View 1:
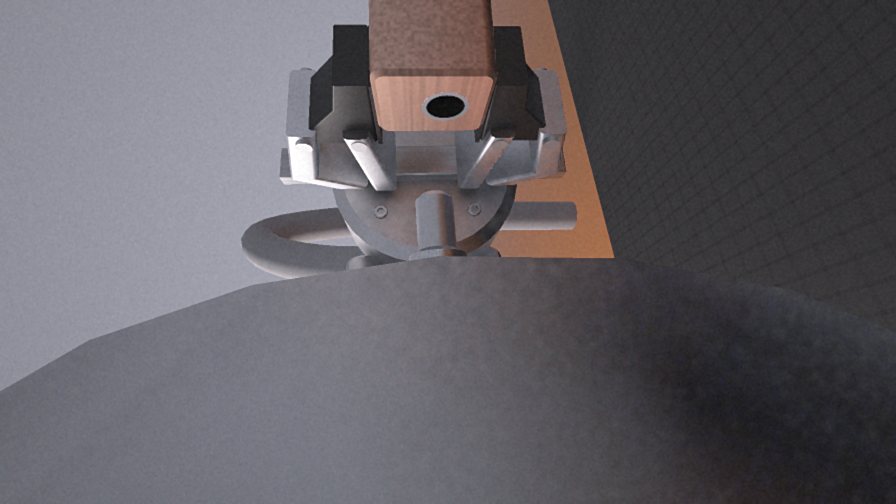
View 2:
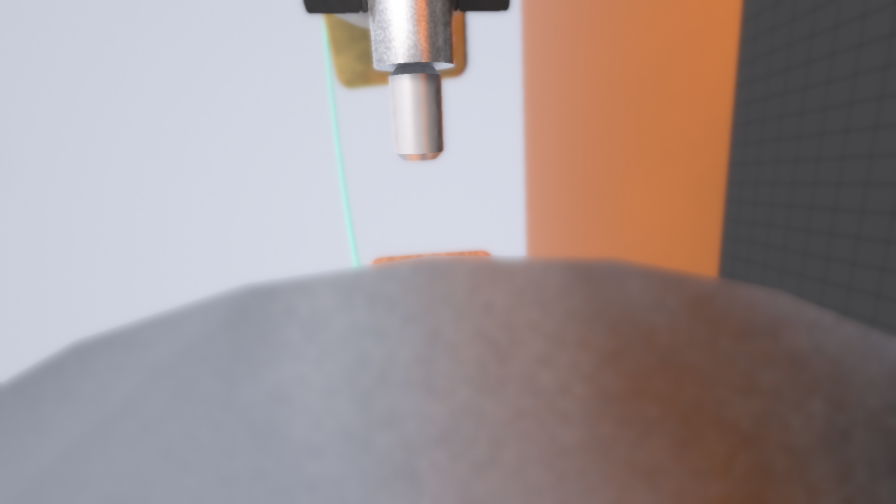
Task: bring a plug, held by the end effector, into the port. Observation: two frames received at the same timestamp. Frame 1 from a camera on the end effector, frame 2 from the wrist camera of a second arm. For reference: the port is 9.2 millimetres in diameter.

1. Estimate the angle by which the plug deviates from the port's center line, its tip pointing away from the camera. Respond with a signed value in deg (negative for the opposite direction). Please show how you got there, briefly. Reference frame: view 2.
Tip at (419,159)
20 mm back along its center line: (412,22)
If it were straight, that would be at (409,21)
The difference has a component of 1.0 px further from the camera
At about 1.19 px/mm, that's 1.0 / 1.19 = 0.8 mm
Its tail end leans asin(0.8 / 20) = 2° that way, so its tip points nearer to the camera
So: -2

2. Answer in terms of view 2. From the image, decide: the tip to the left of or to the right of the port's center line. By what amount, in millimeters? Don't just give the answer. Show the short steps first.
Tip at (419,159), port at (447,273)
Gap along the axis ≈ 22.0 mm
Pushed straight in, it lands at (428,274)
Its miss has a component of 19.4 px to the left
Scale that way ≈ 5.13 px/mm
Offset = 19.4 / 5.13 = 3.8 mm
So: 3.8 mm left
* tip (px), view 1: (433,195)
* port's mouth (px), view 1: (445,107)
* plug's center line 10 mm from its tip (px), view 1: (436,238)
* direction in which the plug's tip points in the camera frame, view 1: [-0.07, -0.97, 0.23]
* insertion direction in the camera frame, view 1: [-0.05, -0.98, 0.19]
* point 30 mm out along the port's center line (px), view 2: (439,107)
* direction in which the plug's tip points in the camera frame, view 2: [0.04, 0.93, 0.37]
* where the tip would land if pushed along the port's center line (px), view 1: (429,106)

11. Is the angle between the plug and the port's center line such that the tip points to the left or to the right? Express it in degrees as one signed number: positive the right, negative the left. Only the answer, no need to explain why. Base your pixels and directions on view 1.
-1
